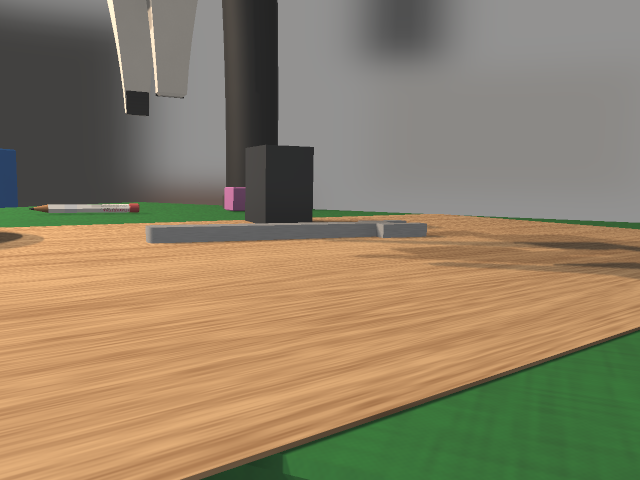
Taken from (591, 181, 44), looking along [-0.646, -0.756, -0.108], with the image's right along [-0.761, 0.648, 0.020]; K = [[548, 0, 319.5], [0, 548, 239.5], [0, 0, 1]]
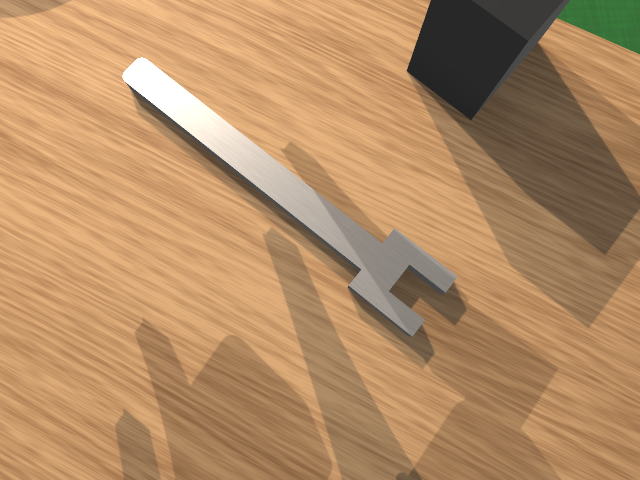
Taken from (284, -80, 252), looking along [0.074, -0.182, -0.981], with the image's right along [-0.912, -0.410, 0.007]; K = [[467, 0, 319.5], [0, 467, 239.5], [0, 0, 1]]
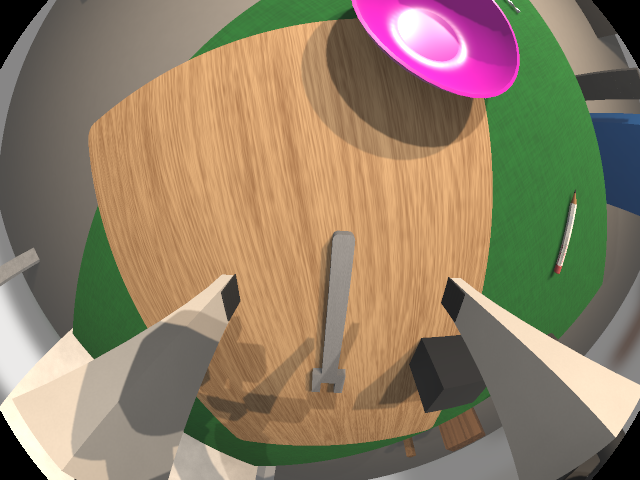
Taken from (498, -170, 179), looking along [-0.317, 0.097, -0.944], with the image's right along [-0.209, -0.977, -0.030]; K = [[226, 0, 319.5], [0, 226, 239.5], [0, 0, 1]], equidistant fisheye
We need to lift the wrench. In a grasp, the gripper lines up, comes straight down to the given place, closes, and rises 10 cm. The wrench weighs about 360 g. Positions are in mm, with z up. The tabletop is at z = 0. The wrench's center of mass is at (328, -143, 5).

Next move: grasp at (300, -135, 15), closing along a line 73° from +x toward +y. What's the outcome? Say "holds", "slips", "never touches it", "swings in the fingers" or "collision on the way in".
never touches it
